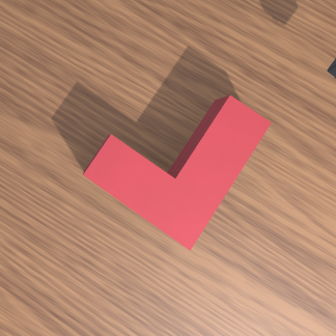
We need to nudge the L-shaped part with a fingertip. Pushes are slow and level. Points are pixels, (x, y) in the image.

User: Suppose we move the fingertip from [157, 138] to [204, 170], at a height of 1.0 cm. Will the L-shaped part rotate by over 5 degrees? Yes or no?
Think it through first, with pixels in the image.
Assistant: In the image, it goes mostly right.
The center of mass is at [177, 171].
The push's line passes above the center of mass.
Pushing right, above the center of mass, turns it clockwise.
Answer: Yes
